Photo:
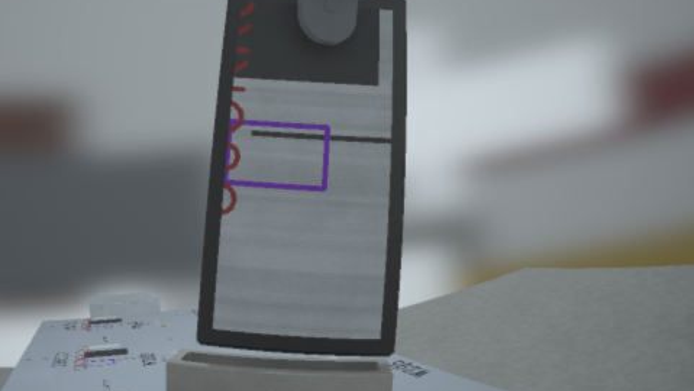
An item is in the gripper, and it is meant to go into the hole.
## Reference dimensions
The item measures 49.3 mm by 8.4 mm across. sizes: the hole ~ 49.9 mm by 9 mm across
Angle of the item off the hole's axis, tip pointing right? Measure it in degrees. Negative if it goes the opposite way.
-2.5

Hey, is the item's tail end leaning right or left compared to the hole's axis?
Right

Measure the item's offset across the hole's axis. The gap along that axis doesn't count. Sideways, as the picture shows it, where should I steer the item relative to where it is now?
Further left

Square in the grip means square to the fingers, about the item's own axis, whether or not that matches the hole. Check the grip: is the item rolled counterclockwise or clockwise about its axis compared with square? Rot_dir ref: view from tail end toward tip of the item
Clockwise

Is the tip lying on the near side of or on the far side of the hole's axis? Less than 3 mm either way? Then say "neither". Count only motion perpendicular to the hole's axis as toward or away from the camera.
neither

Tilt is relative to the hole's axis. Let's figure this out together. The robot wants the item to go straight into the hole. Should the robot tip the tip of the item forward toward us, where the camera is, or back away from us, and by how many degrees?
Back away from us, 1.5 degrees.

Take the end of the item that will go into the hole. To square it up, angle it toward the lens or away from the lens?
Away from the lens

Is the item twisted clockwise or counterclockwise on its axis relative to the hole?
Counterclockwise

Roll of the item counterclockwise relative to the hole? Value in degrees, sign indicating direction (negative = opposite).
3.7

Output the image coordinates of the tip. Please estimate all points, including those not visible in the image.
[294, 351]

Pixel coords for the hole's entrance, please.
[279, 363]

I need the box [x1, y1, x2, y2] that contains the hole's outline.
[179, 351, 380, 370]

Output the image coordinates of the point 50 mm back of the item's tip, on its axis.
[308, 158]

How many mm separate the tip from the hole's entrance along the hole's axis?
4 mm

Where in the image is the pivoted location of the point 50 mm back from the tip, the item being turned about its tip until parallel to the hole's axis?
[300, 157]
